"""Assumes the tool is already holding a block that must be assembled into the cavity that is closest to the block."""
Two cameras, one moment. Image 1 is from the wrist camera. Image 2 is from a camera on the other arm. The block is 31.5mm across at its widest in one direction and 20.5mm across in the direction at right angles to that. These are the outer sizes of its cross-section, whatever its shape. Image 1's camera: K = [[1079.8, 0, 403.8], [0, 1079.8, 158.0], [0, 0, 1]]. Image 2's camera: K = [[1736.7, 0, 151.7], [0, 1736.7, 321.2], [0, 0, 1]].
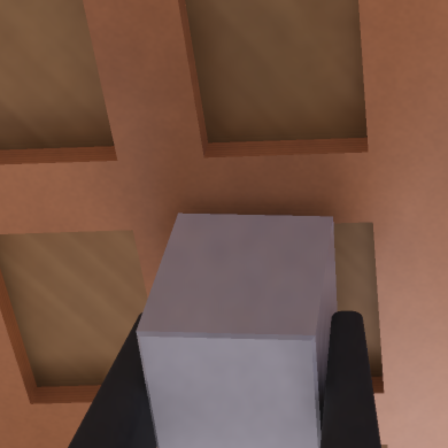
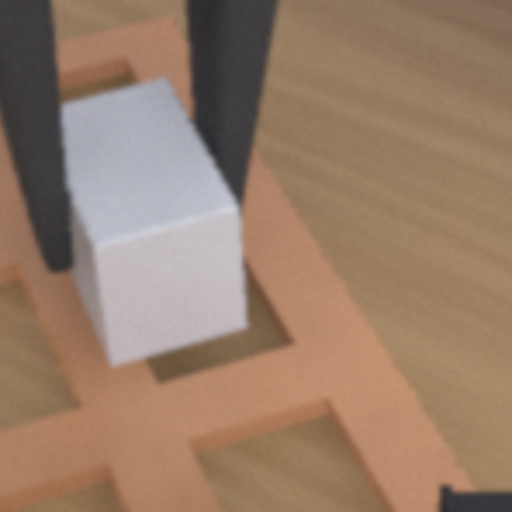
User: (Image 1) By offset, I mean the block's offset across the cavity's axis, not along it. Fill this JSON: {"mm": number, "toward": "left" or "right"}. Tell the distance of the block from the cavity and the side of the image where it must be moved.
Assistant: {"mm": 5.8, "toward": "right"}

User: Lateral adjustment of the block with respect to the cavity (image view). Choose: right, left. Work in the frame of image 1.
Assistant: Right

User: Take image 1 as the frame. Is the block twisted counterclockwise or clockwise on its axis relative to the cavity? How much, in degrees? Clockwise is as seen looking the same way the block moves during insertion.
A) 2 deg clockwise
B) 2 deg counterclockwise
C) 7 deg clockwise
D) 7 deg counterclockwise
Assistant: A

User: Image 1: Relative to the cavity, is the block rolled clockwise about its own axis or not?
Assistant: Yes

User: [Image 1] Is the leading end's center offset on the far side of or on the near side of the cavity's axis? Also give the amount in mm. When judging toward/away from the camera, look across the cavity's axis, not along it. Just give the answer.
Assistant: 2.5 mm to the near side

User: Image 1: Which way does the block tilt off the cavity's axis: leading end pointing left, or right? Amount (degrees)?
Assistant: 2 deg right

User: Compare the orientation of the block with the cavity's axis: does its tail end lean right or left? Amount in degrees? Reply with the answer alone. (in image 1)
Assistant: 2 deg left

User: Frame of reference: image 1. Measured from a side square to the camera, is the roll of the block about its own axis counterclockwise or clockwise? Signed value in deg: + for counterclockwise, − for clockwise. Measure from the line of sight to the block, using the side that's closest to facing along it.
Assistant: +13
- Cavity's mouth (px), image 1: (304, 315)
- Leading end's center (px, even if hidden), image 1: (264, 304)
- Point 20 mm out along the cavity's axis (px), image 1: (293, 420)
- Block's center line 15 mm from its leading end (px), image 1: (247, 381)
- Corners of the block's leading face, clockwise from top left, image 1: (182, 214), (330, 217), (338, 385), (205, 381)
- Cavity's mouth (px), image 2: (188, 292)
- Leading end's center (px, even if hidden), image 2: (146, 278)
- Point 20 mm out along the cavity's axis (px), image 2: (183, 190)
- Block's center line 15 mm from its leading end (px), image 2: (137, 203)
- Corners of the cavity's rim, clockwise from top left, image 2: (87, 243), (215, 208), (296, 344), (158, 384)
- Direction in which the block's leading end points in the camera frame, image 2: [0.08, 0.70, 0.71]
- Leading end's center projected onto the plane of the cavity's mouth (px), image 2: (147, 286)
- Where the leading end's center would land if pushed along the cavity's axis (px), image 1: (265, 296)

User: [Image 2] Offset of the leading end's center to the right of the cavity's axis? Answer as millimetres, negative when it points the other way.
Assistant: -6.1

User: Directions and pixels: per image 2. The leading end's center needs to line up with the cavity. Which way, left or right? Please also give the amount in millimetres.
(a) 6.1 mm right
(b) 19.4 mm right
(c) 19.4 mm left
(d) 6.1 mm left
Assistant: a
